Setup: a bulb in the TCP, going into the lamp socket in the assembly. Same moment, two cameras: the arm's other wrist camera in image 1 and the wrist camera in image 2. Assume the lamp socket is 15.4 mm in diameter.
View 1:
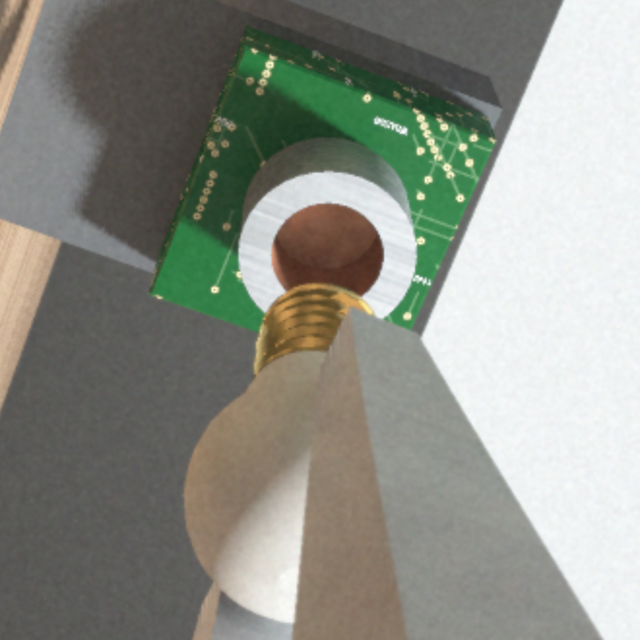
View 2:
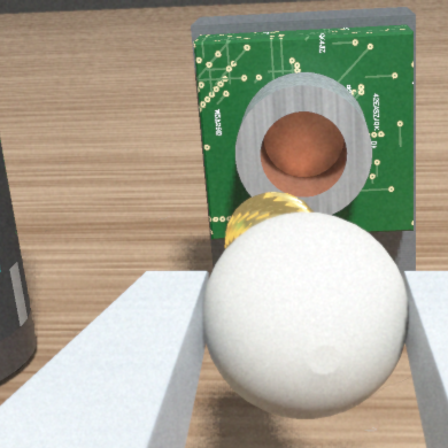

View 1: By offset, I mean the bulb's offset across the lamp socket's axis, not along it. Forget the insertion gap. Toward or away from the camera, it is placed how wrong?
Too much toward the camera
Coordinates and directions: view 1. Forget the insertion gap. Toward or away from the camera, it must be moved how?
Away from the camera
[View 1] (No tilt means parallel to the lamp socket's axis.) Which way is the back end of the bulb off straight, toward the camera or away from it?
Away from the camera, by 9°.
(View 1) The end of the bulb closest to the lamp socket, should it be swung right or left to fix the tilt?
It should be swung left.
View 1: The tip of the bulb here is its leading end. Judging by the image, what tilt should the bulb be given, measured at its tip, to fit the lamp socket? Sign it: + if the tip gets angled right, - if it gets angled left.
-4°
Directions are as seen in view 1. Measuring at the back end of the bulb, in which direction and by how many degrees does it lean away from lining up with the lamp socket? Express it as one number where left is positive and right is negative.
+4°
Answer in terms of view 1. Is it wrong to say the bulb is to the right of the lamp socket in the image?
Yes
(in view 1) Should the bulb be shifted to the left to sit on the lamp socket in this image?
No
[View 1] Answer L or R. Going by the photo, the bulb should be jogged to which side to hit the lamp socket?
R
